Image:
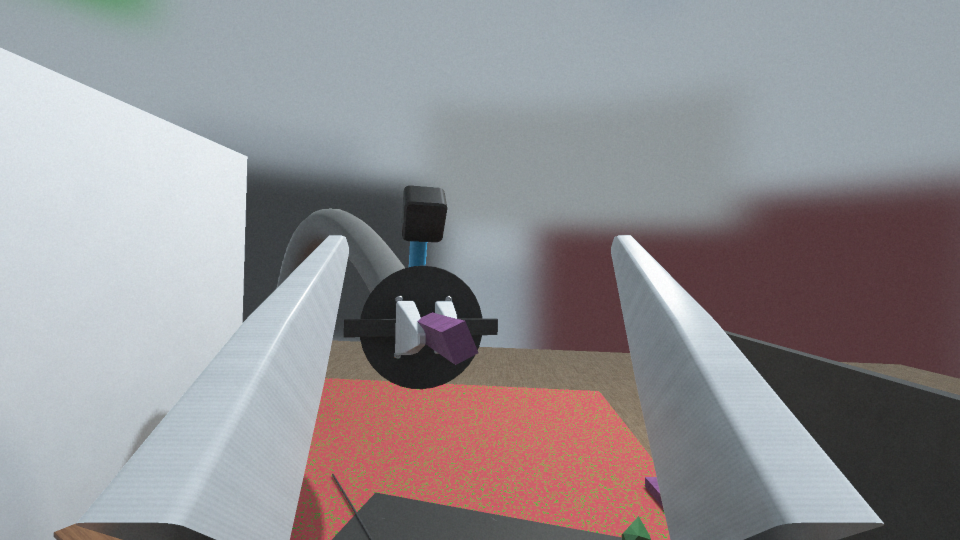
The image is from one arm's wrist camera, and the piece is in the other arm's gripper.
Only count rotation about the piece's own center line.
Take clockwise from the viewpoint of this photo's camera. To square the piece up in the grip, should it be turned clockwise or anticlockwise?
clockwise

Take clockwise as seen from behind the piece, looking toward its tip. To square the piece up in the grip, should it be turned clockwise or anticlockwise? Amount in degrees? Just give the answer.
24 deg anticlockwise

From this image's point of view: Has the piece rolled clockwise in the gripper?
no
